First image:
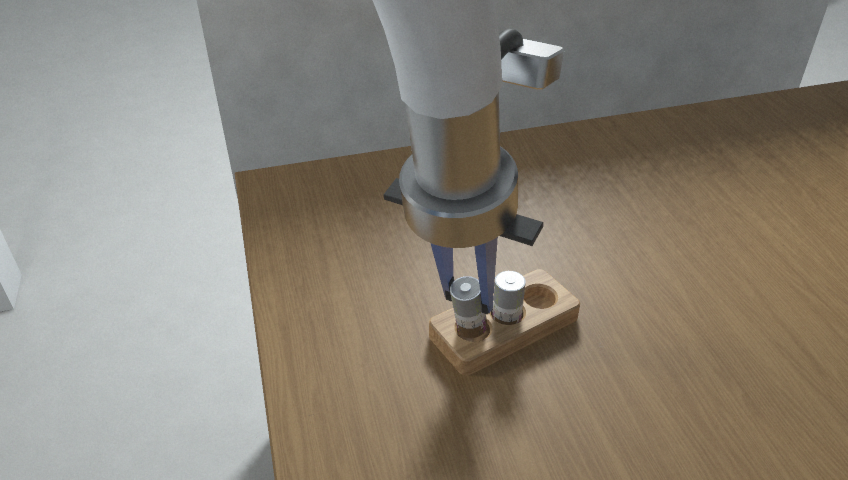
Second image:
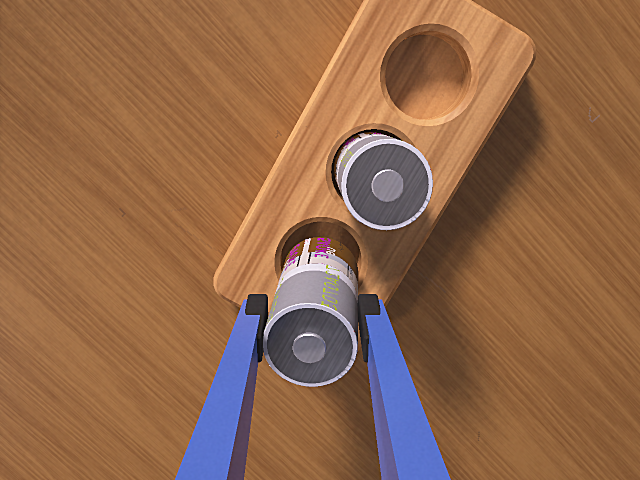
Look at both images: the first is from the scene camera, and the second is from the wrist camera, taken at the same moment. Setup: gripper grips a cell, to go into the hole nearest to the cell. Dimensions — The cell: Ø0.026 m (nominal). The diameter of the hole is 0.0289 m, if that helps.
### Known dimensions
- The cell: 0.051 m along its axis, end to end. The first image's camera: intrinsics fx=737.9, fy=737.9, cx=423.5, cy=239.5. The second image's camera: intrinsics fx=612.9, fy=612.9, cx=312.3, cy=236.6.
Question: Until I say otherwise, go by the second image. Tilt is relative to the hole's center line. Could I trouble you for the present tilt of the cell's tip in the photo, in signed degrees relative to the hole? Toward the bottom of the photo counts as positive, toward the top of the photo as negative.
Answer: -9°
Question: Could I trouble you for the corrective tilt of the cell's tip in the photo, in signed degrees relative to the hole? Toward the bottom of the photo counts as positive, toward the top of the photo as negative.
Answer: +9°
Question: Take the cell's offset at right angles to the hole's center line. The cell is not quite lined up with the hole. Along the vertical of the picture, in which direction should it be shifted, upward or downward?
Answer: Upward
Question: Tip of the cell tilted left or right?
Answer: Right
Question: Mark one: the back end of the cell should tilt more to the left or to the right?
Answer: right
